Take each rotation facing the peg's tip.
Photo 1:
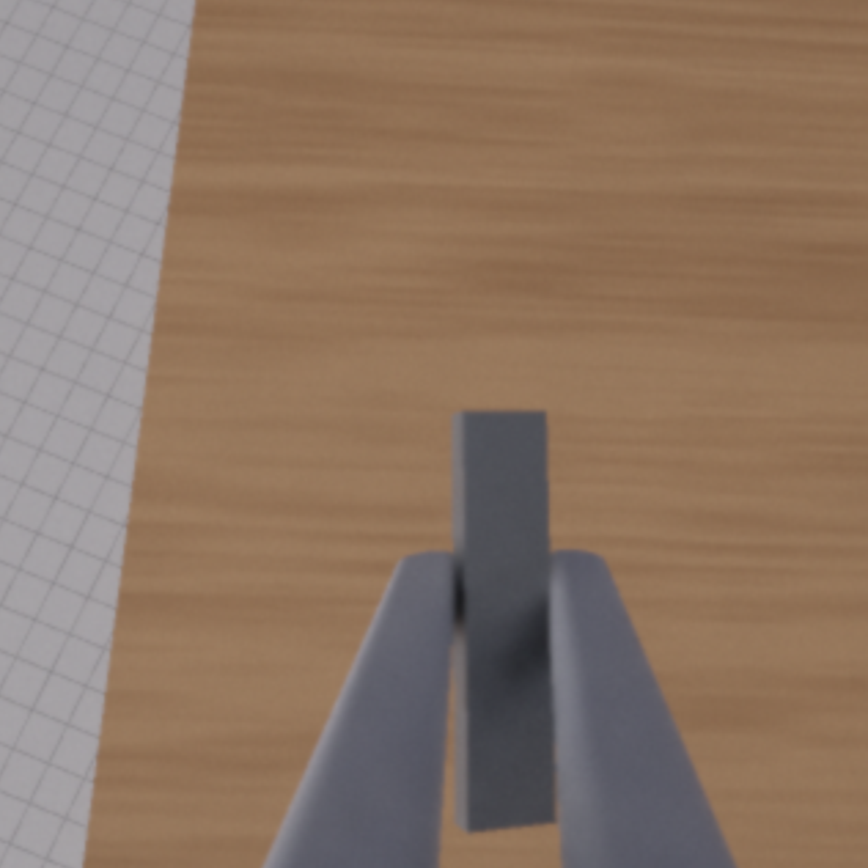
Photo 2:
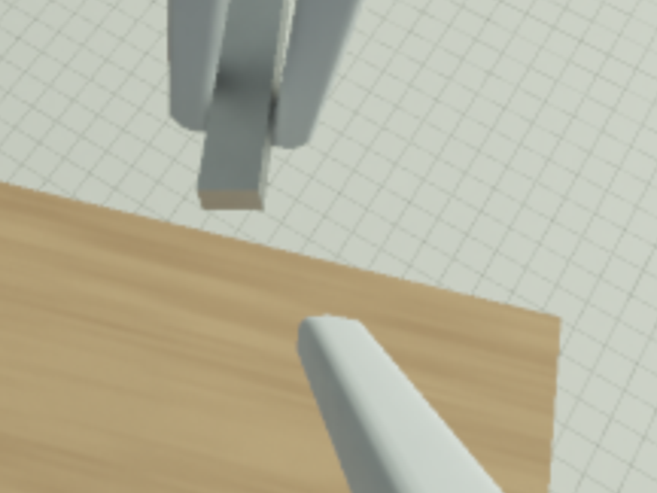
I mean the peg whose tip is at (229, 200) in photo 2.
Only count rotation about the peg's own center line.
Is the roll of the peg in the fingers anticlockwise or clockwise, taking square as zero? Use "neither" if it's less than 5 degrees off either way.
anticlockwise
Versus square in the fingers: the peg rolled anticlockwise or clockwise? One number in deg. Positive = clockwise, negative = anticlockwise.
-16
